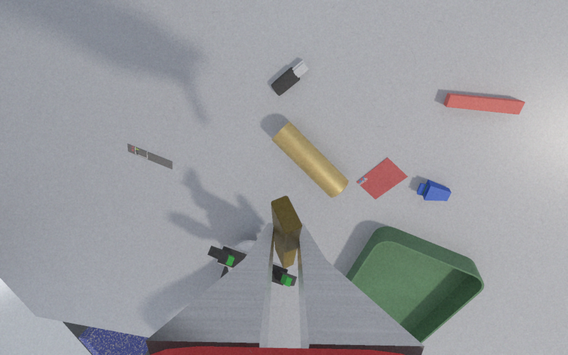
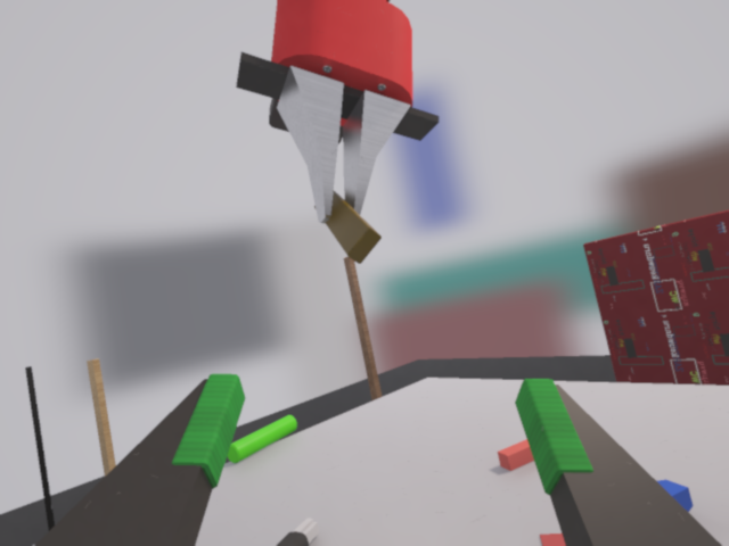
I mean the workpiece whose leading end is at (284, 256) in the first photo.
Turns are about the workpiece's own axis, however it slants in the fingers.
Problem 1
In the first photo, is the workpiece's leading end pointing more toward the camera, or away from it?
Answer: Away
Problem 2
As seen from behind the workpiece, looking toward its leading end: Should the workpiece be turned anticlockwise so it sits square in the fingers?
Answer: No
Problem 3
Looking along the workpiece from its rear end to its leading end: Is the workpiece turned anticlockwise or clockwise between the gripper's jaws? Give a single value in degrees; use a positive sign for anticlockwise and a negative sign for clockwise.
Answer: 25
